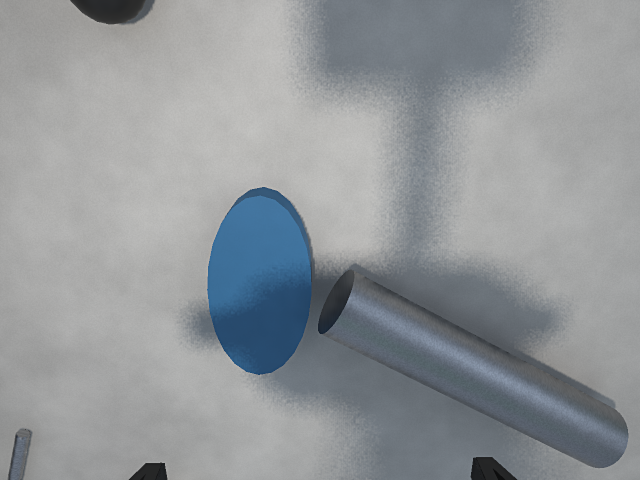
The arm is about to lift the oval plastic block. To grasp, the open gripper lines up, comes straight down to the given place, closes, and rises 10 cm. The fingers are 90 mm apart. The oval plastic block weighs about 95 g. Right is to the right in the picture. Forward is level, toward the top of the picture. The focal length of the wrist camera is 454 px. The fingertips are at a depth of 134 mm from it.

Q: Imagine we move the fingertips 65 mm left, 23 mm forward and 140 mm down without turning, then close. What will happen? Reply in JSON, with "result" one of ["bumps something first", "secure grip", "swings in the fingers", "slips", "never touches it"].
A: {"result": "bumps something first"}
